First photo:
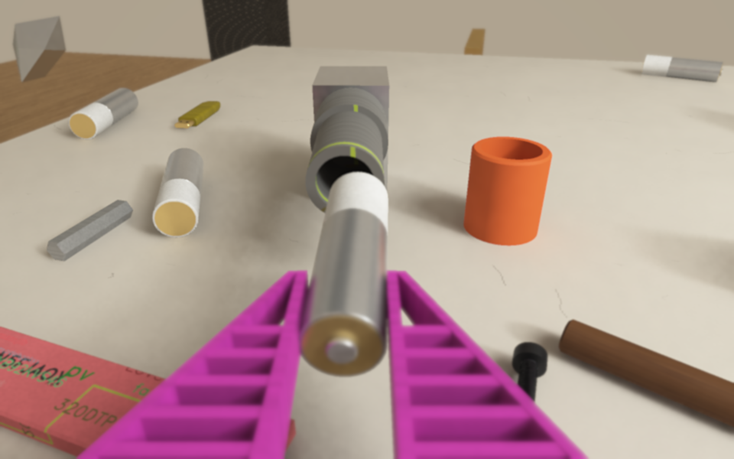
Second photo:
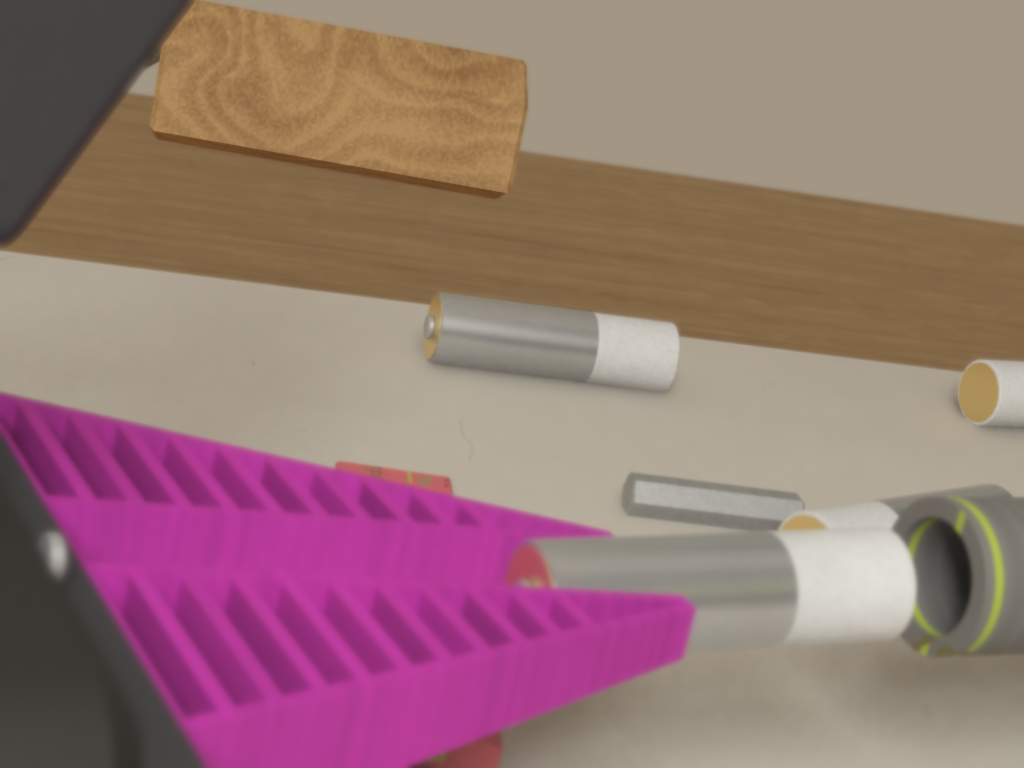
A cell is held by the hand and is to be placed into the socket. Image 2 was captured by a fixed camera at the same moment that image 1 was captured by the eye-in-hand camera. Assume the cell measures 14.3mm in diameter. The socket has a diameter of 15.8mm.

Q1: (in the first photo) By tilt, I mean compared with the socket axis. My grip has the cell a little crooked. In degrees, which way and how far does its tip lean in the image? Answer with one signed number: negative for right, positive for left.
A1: -2°

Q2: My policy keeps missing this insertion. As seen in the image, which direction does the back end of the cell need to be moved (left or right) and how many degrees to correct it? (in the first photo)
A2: Right, 2 degrees

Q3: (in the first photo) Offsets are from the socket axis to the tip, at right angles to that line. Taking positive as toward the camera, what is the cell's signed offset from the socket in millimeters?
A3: +1.4 mm

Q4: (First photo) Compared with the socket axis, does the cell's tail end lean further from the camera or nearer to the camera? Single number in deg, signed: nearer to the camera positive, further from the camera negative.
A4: -3

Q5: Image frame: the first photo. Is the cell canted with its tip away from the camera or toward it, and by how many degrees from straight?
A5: Tip toward the camera, 3°

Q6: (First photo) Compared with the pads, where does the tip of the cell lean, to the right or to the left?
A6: right
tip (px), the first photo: (358, 198)
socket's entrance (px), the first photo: (344, 183)
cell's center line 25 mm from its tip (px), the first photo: (351, 257)
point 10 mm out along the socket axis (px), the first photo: (343, 200)
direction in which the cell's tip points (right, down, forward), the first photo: [0.04, -0.53, 0.85]
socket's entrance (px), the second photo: (932, 576)
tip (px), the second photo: (884, 583)
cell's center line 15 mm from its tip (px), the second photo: (783, 588)
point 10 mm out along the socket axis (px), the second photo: (871, 577)
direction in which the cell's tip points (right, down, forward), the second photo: [0.90, 0.00, 0.43]
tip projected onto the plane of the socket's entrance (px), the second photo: (952, 582)
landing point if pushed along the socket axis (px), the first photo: (359, 180)

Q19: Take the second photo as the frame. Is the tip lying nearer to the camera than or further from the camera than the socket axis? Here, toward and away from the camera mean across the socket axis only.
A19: nearer

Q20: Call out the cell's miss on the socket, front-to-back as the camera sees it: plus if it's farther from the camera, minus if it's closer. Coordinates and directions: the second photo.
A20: -3.9 mm
